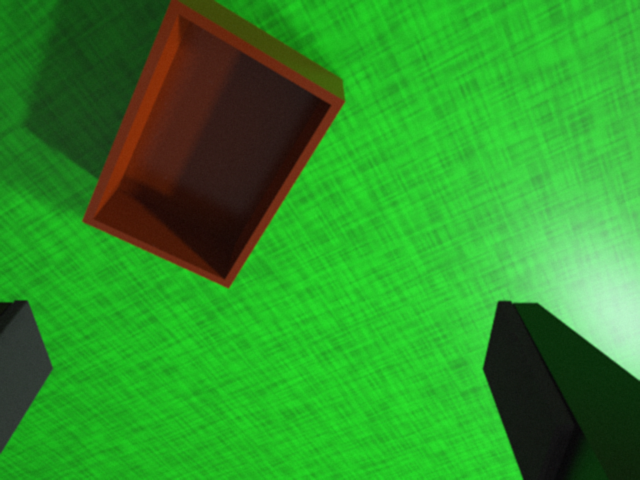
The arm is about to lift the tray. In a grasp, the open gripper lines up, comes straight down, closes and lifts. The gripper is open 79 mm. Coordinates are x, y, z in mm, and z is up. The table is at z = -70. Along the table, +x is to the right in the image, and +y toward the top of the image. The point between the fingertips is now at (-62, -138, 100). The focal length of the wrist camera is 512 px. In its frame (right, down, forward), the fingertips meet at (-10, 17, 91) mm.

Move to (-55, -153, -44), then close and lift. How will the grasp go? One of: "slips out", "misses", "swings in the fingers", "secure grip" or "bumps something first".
secure grip

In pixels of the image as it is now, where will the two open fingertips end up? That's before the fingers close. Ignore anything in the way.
(223, 136) and (405, 136)

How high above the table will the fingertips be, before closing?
26 mm
